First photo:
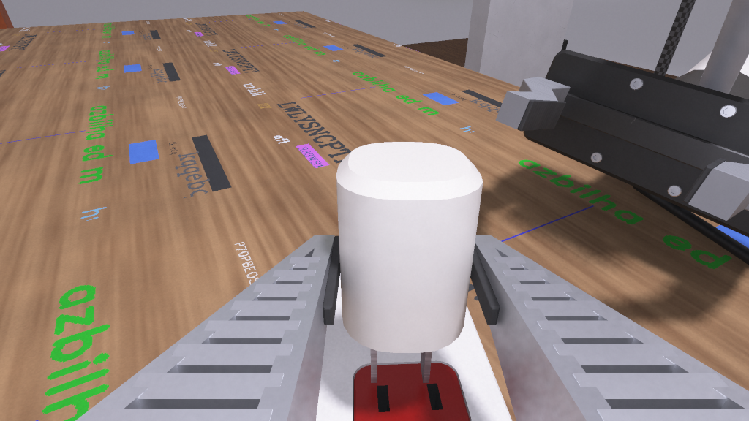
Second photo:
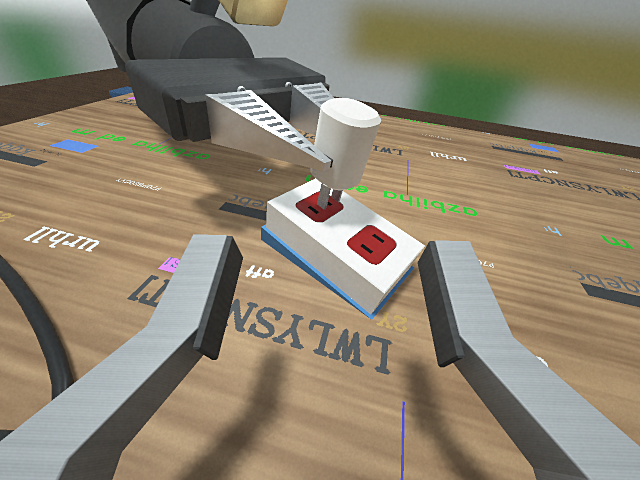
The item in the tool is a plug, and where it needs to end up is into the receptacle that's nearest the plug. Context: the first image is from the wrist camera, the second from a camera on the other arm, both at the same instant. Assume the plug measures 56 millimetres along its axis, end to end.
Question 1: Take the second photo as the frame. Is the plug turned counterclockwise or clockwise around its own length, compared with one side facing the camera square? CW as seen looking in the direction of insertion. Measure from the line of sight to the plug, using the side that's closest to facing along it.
clockwise
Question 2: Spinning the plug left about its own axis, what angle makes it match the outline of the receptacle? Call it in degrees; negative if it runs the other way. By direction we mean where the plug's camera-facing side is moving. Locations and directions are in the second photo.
-3
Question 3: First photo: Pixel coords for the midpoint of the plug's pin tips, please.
(399, 373)
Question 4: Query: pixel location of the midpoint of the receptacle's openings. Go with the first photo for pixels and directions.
(408, 397)
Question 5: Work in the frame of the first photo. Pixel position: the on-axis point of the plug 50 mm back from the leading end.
(406, 190)
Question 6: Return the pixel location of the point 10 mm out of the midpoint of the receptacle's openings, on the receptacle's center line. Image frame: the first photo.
(410, 367)
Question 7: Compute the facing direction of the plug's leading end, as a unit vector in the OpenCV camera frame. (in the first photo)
[0.00, 0.90, 0.44]
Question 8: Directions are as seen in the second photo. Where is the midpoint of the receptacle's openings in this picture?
(320, 205)
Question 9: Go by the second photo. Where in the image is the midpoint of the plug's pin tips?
(328, 203)
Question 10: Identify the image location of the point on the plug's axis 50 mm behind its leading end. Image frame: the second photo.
(349, 121)
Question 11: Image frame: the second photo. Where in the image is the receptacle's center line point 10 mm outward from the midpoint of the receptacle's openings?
(323, 192)
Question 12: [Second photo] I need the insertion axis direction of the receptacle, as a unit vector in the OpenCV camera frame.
[-0.20, 0.68, 0.71]
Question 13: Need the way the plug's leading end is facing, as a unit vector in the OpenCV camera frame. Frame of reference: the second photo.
[-0.19, 0.68, 0.71]
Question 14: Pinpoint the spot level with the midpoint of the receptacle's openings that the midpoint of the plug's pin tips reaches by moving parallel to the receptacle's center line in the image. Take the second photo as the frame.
(327, 207)
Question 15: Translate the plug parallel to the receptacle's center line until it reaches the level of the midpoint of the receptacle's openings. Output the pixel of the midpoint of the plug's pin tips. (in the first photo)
(398, 384)
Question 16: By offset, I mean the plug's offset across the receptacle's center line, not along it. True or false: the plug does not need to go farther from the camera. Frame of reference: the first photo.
True
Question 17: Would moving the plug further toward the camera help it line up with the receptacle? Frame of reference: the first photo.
Yes
